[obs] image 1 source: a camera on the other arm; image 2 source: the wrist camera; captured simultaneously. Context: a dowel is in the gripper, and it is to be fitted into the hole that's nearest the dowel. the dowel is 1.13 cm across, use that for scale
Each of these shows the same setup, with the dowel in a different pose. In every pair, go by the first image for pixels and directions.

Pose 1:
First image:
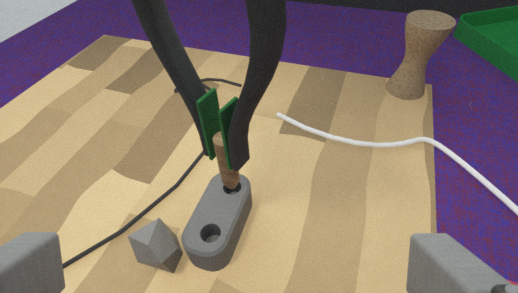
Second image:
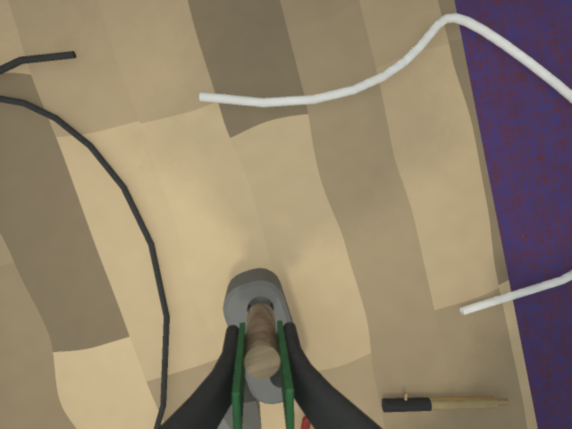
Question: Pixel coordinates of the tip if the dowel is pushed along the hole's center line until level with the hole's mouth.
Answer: [232, 186]

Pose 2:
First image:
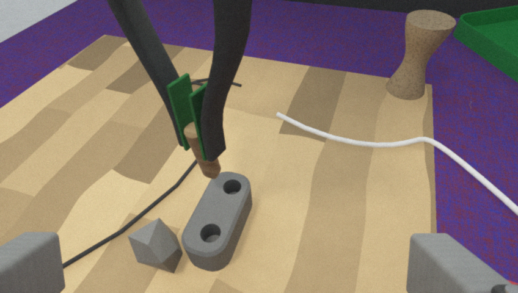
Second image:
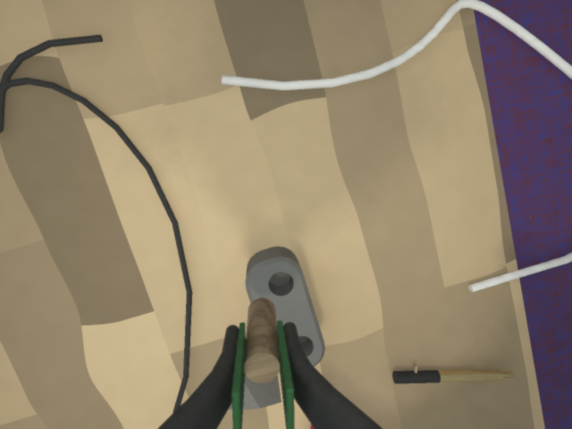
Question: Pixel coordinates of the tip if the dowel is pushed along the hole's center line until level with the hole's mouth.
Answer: [216, 185]

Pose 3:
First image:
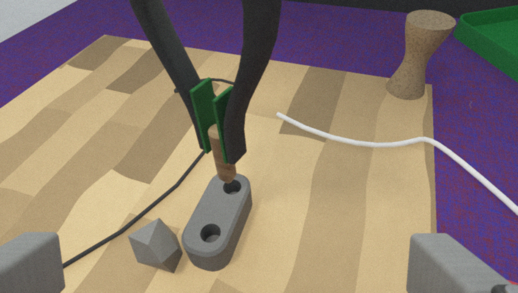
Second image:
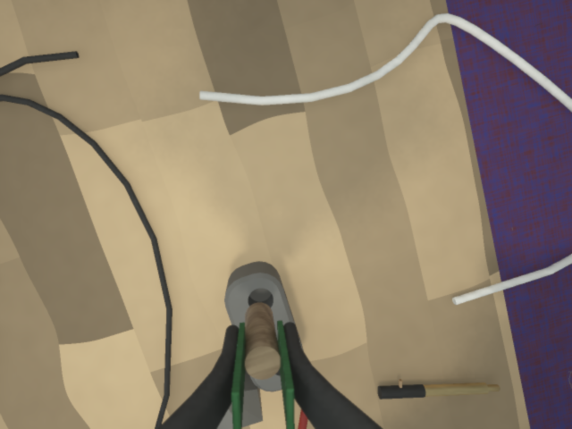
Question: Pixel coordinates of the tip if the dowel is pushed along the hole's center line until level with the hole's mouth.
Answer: [229, 187]

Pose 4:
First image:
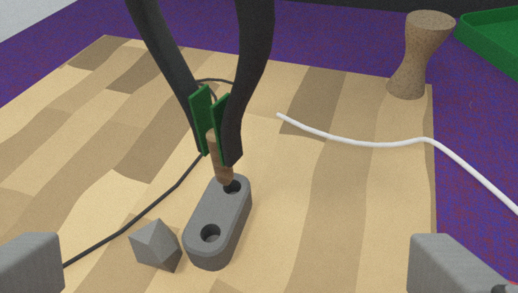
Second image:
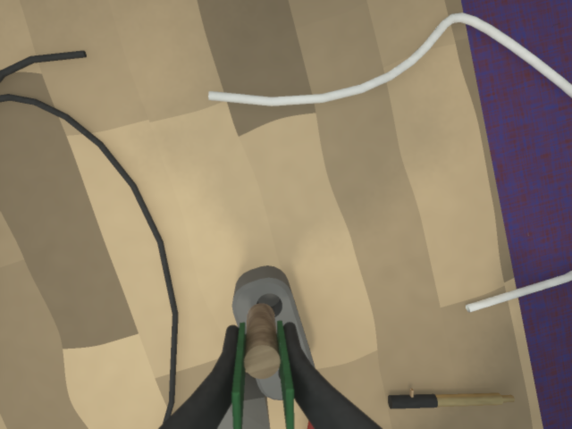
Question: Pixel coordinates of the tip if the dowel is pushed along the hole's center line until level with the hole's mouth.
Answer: [226, 184]

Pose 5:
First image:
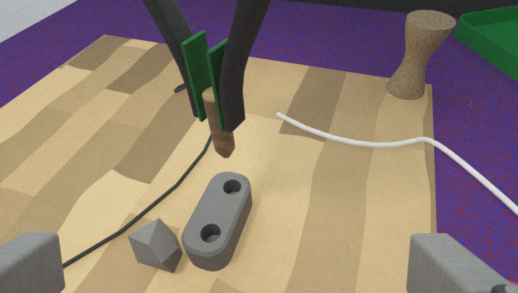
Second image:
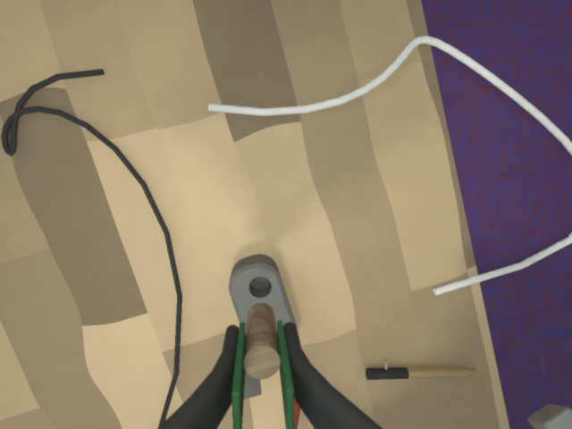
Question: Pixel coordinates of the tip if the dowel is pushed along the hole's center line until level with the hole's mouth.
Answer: [232, 186]
